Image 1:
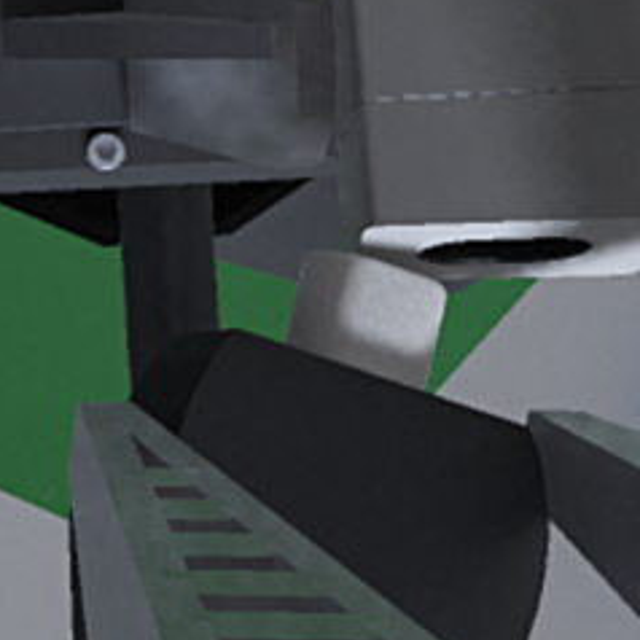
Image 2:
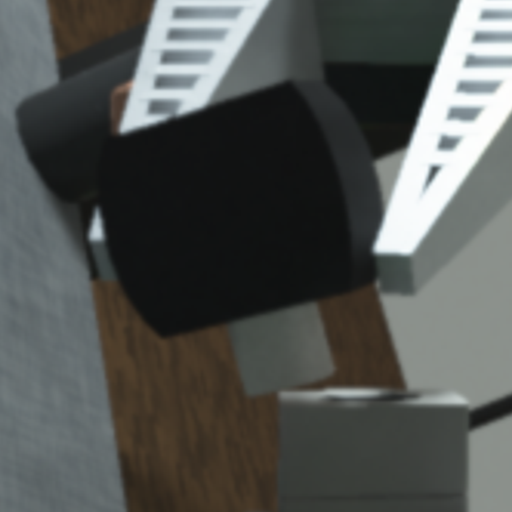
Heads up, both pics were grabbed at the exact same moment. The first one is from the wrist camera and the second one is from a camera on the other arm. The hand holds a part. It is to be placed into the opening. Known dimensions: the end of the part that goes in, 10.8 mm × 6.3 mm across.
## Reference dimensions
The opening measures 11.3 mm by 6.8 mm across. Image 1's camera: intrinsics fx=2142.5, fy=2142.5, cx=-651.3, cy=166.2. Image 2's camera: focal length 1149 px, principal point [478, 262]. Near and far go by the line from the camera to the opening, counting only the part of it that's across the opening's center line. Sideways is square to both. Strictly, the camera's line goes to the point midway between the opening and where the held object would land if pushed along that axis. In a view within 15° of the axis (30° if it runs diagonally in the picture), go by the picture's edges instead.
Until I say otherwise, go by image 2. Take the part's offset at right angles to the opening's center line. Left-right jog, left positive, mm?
-9 mm
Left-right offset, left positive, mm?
9 mm
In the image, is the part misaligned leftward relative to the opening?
Yes
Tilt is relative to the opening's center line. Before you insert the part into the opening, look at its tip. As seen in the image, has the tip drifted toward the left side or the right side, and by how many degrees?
The right side, 16 degrees
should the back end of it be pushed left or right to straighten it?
right
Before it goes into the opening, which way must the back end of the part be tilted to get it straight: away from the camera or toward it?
The back end must be tilted 3° away from the camera.
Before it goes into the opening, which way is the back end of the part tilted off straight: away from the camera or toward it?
The back end is tilted 3° toward the camera.
